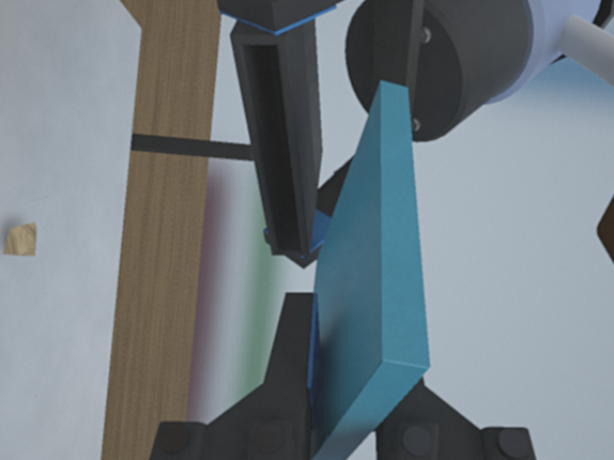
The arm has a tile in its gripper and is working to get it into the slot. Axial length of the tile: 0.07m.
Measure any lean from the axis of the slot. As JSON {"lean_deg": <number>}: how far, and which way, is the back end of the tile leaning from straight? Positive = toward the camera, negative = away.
{"lean_deg": -2}
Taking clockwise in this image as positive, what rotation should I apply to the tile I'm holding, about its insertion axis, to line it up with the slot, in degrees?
-16°
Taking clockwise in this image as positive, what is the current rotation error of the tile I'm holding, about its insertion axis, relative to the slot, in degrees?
+16°
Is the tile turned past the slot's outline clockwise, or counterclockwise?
clockwise
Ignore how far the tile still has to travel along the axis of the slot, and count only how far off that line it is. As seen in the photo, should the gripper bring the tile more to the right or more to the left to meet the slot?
It should bring it more to the left.
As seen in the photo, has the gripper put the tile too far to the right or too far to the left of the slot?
It has put it too far to the right.
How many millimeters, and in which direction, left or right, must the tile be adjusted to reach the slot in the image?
22.4 mm, left
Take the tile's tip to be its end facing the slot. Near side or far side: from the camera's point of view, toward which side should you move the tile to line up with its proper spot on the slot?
Near side
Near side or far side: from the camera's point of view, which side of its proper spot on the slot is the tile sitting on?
Far side
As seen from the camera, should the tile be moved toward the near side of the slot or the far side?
near
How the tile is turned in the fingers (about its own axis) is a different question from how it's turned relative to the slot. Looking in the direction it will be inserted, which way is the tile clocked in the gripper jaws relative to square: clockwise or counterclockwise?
Clockwise
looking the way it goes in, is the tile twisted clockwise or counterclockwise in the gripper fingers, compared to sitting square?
clockwise
